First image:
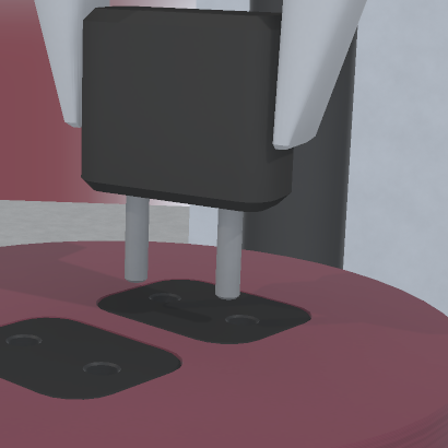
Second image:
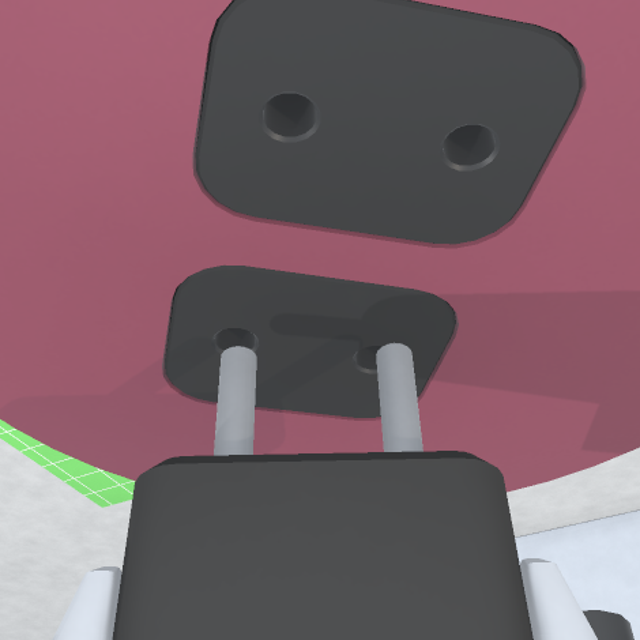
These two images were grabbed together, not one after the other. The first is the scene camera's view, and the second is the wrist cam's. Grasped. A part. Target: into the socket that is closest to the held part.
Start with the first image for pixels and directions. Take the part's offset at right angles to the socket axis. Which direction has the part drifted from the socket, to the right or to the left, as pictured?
It has drifted to the left.

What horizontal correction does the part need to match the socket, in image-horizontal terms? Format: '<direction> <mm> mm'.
right 4 mm

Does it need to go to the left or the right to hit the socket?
right

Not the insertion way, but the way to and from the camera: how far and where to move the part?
5 mm farther from the camera
